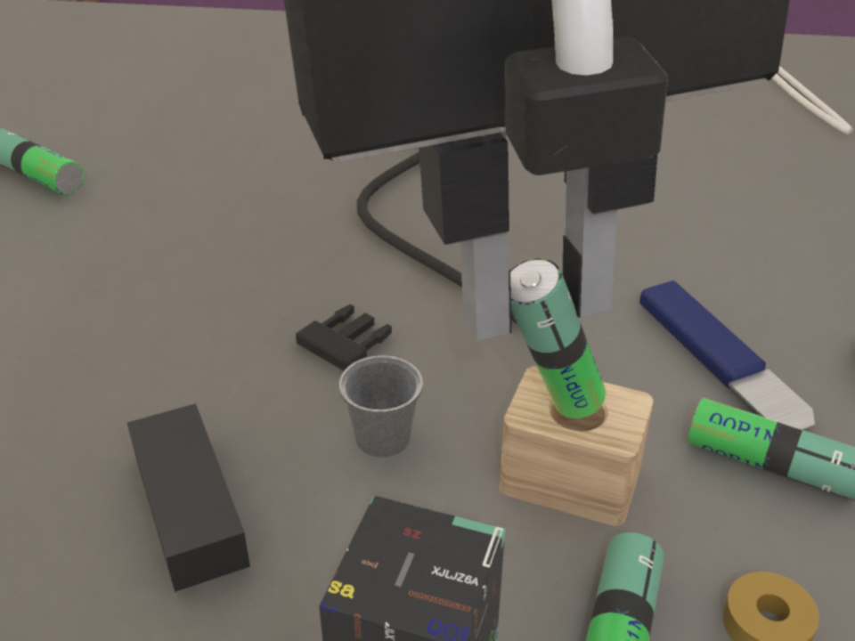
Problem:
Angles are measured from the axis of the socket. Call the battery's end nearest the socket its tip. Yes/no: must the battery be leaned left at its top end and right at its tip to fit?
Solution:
no

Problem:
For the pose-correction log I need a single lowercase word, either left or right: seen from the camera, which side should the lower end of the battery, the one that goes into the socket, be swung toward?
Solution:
left

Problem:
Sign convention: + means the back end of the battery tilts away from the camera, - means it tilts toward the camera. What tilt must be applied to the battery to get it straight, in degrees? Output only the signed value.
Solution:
+14

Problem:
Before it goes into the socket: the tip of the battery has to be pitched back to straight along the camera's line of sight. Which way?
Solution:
Toward the lens
